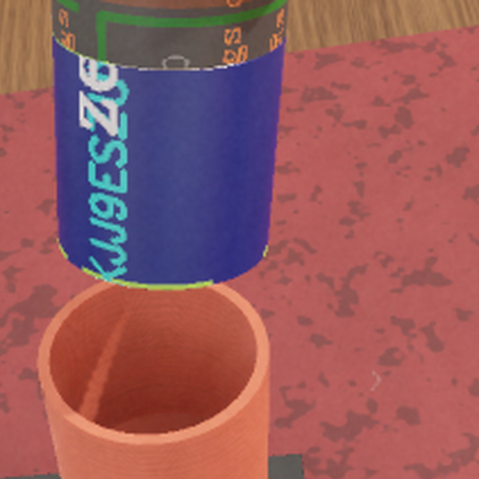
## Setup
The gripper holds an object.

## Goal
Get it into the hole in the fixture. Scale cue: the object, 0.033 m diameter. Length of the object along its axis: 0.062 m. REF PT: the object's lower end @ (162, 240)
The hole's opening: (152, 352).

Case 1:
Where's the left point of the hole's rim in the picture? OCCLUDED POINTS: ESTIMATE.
(49, 363)
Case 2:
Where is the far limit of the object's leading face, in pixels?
(154, 195)
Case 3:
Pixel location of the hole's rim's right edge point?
(256, 342)
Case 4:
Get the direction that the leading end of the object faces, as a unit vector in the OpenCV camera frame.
[-0.01, 0.77, 0.64]
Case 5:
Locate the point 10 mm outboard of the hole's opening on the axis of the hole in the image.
(148, 310)
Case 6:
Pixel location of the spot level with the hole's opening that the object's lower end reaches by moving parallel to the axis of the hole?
(170, 326)
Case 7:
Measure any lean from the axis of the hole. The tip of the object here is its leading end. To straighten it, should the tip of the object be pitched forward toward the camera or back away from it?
The tip should be pitched back away from the camera.
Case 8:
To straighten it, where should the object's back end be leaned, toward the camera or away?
It should be leaned toward the camera.
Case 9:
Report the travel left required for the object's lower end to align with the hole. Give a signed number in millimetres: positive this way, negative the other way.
3
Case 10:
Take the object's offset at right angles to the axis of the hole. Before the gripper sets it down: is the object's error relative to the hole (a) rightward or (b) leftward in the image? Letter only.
a
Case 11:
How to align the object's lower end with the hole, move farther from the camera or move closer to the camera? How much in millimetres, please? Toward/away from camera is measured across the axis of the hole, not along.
6 mm closer
